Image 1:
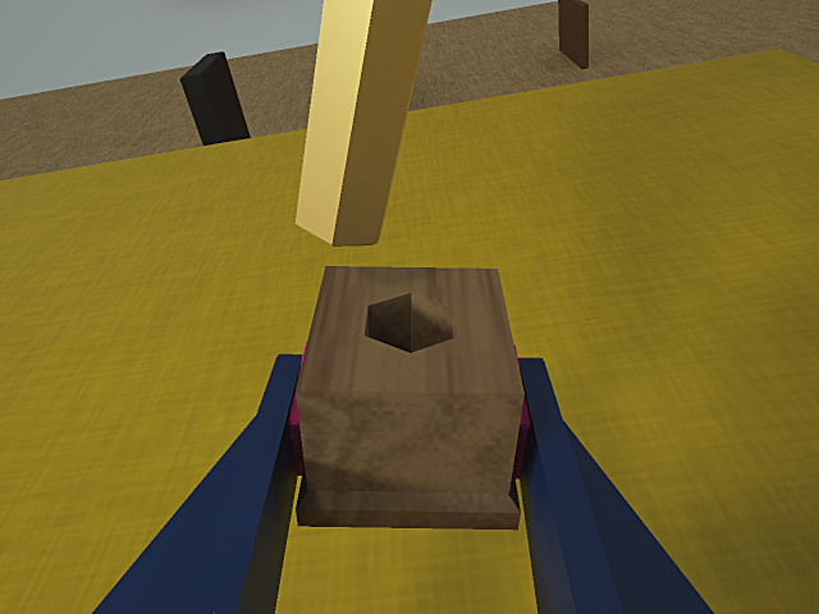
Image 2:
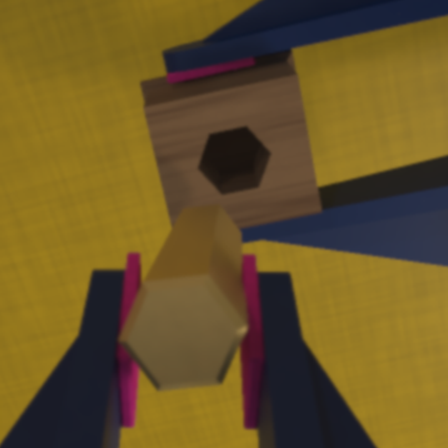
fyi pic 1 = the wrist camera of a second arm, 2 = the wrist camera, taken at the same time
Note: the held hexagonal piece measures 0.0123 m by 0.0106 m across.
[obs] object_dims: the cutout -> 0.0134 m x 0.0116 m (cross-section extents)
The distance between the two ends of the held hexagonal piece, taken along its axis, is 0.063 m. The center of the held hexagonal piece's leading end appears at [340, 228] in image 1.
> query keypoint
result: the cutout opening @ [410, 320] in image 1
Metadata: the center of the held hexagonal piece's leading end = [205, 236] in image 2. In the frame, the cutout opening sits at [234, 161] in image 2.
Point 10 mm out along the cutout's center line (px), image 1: [411, 253]
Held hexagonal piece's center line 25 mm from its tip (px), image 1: [375, 26]
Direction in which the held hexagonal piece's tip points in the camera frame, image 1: [-0.22, 0.81, 0.55]
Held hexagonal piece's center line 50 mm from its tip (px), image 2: [189, 304]
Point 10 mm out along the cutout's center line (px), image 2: [237, 176]
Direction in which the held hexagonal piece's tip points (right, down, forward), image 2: [0.06, -0.11, 0.99]
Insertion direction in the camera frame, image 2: [0.01, -0.30, 0.95]
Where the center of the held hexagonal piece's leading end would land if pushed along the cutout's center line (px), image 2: [204, 218]
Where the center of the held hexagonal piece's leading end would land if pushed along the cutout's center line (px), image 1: [343, 289]
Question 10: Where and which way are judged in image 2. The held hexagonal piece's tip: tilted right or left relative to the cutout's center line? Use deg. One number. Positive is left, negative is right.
-1.5
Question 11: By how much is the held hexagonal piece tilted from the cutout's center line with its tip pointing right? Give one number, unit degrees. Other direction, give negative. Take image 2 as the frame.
+1.5
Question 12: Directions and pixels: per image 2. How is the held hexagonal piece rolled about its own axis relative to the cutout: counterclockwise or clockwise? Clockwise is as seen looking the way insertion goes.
Clockwise
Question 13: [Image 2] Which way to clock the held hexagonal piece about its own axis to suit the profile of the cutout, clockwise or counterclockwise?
Counterclockwise
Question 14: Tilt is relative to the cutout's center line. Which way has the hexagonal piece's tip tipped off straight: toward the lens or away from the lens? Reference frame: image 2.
Away from the lens, by 11.7°.
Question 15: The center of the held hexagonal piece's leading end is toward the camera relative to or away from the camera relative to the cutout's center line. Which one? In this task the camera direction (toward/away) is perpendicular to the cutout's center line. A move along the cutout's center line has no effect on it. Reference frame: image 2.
Away
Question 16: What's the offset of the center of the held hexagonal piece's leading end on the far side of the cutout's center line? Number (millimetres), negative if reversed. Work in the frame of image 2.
+10
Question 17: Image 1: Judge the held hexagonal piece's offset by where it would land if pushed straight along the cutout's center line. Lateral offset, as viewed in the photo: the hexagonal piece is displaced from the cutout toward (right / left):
Left
